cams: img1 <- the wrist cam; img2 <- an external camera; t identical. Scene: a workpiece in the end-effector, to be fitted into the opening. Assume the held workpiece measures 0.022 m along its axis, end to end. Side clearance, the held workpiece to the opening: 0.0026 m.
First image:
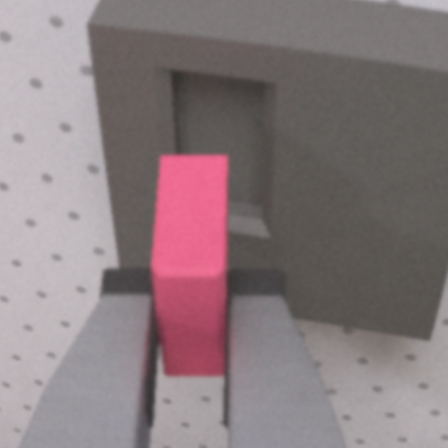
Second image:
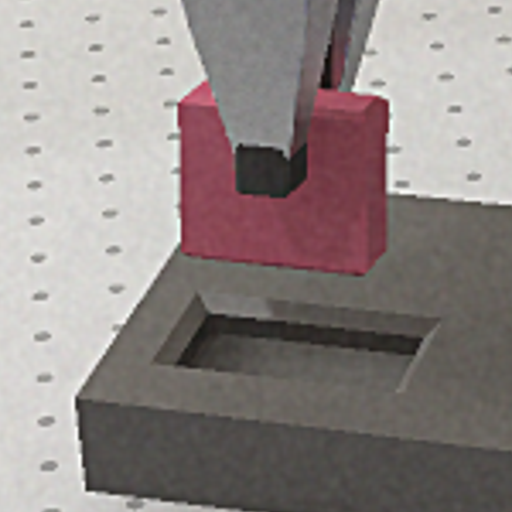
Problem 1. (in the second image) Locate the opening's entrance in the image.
(297, 340)
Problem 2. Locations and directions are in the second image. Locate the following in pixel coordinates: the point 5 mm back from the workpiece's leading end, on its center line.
(284, 220)
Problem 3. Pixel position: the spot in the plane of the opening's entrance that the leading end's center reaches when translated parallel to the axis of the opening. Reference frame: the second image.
(291, 340)
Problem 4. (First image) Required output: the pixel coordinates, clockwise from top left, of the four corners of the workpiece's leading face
(168, 156), (220, 156), (222, 261), (176, 260)
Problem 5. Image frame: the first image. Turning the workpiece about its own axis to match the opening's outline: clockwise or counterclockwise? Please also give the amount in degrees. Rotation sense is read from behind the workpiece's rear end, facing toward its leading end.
0°
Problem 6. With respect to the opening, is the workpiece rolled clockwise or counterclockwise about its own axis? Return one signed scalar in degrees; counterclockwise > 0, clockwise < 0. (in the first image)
0
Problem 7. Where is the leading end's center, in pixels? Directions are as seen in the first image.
(196, 211)
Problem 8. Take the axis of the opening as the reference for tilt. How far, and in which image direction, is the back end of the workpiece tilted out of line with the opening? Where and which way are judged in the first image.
11° to the right
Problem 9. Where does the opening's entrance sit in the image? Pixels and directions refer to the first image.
(216, 157)
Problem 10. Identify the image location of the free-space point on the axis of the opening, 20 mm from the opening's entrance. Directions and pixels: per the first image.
(186, 251)
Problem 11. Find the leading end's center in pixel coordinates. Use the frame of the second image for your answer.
(284, 257)
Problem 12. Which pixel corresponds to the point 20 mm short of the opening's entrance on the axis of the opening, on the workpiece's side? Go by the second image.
(287, 208)
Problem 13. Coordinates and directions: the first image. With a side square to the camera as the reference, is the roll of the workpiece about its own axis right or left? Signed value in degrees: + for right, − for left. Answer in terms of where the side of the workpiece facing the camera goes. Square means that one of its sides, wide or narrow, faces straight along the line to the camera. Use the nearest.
-4
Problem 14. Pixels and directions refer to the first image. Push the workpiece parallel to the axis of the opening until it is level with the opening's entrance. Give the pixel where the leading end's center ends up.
(215, 153)
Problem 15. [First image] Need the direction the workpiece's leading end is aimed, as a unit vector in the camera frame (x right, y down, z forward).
[0.01, -0.80, 0.60]
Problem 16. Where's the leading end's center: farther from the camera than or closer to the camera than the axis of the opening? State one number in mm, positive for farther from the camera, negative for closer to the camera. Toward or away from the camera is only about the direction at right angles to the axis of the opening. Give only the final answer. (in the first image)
-0.8
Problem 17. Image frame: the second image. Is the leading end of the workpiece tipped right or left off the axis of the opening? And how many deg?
left, 4°
